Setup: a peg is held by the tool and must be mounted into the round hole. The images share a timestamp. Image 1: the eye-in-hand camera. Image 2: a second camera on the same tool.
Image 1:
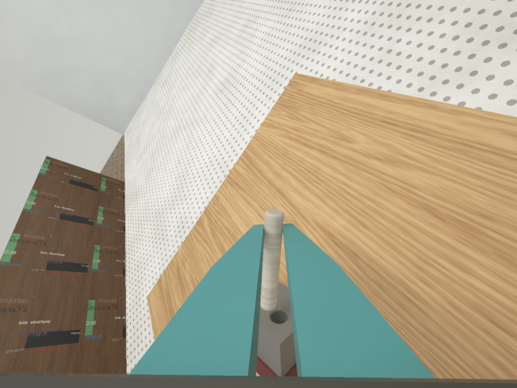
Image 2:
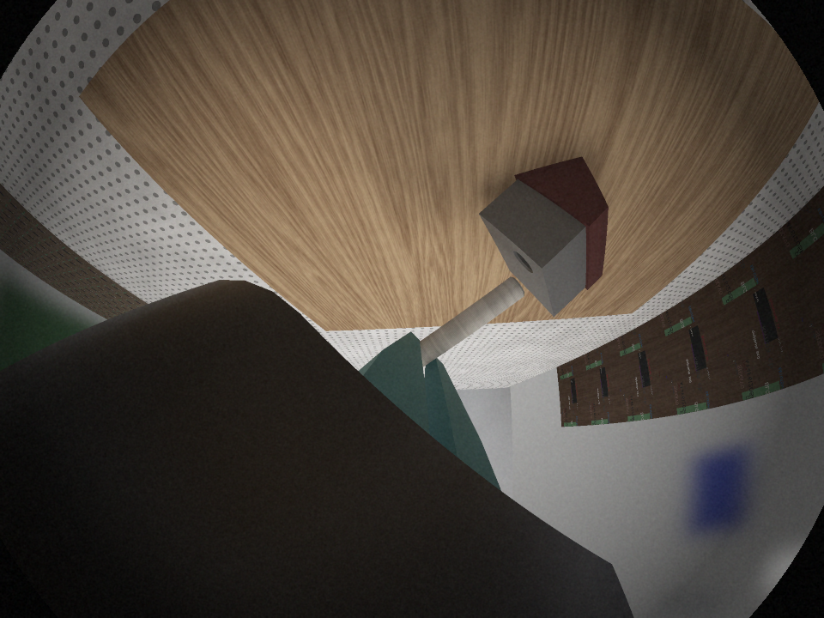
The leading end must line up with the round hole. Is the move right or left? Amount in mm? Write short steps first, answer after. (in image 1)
Leading end at (268, 305), round hole at (279, 315)
Gap along the axis ≈ 8.3 mm
Pushed straight in, it lands at (268, 316)
Its miss has a component of 10.4 px left
Scale that way ≈ 1.52 px/mm
Offset = 10.4 / 1.52 = 6.8 mm
Answer: Right, 6.8 mm
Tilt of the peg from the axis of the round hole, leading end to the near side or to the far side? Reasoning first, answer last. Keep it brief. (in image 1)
If it were straight, the peg would be seen about 49° from end-on
It's seen about 47° from end-on
Its back end leans 49 - 47 = 2° to the near side, so its leading end points to the far side
Answer: Far side
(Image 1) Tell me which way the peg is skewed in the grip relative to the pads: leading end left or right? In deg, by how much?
Left, 6 degrees
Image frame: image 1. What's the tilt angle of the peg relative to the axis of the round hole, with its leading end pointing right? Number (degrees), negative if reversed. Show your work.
Leading end at (268, 305)
50 mm back along its center line: (273, 235)
If it were straight, that would be at (264, 234)
The difference has a component of 8.9 px right
At about 1.7 px/mm, that's 8.9 / 1.7 = 5.2 mm
Its back end leans asin(5.2 / 50) = 6° that way, so its leading end points left
Answer: -6
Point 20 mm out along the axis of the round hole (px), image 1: (277, 289)
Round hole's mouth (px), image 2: (523, 261)
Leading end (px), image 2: (518, 285)
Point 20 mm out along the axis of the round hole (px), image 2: (490, 291)
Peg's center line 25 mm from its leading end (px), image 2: (474, 317)
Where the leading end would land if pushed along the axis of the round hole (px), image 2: (531, 273)
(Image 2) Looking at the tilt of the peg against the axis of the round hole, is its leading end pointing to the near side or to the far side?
Far side
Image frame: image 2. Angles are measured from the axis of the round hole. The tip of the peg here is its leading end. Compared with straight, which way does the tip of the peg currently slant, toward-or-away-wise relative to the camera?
Away from the camera
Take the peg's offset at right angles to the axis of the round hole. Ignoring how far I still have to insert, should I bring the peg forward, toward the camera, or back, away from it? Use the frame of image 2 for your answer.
I should bring it forward.
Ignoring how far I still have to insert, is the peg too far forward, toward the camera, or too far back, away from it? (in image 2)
It's too far back.
